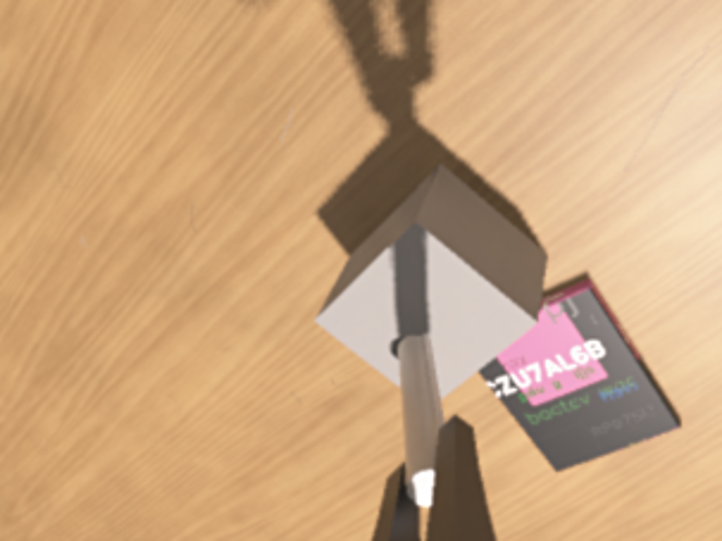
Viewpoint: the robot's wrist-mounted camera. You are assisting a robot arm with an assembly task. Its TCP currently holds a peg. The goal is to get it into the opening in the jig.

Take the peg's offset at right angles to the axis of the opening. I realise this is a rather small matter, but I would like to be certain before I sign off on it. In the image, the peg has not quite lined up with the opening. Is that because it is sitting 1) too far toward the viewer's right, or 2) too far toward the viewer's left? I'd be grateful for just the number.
1
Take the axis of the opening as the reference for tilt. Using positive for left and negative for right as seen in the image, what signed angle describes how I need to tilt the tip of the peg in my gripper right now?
-9°
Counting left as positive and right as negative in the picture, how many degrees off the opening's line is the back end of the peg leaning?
-9°
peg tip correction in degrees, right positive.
9
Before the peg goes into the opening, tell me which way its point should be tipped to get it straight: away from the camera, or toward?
Toward
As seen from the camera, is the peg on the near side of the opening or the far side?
near
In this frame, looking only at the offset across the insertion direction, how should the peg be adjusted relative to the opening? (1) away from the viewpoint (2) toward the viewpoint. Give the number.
1
